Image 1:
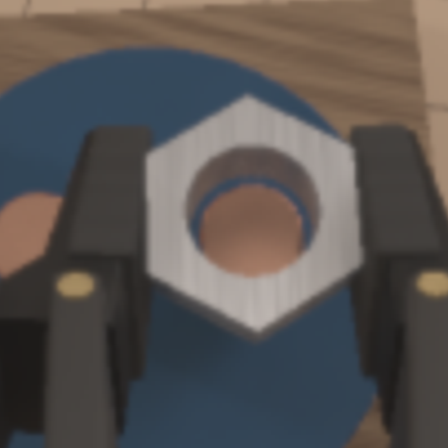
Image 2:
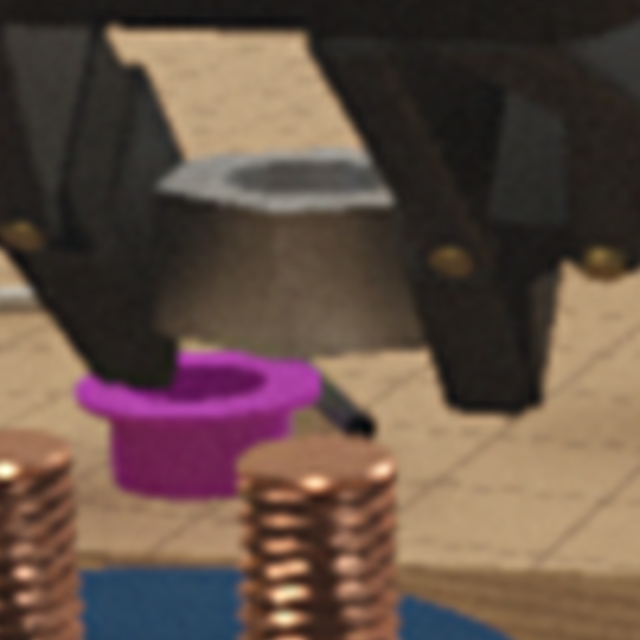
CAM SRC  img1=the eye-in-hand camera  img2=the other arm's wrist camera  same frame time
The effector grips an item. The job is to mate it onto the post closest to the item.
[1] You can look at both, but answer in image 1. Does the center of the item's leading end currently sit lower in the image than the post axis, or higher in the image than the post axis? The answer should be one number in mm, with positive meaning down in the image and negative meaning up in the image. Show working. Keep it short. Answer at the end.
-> Leading end at (251, 235), post at (251, 234)
Gap along the axis ≈ 17.8 mm
Pushed straight on, it lands at (253, 256)
Its miss has a component of 22.7 px down in the image
Scale that way ≈ 5.26 px/mm
Offset = 22.7 / 5.26 = 4.3 mm
Answer: 4.3
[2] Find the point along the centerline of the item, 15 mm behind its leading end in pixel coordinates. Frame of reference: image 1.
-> (252, 213)
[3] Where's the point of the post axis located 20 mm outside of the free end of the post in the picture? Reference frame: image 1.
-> (248, 207)
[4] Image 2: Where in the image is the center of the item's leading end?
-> (307, 322)
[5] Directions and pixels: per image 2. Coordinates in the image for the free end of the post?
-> (316, 457)
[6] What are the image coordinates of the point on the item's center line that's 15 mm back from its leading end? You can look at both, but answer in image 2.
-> (310, 194)
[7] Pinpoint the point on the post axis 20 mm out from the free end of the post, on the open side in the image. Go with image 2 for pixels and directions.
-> (312, 294)
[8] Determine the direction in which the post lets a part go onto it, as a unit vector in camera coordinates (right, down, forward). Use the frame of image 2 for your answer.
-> [0.06, 0.93, 0.37]
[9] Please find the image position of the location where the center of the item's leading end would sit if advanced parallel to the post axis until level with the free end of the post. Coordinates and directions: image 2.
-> (310, 468)
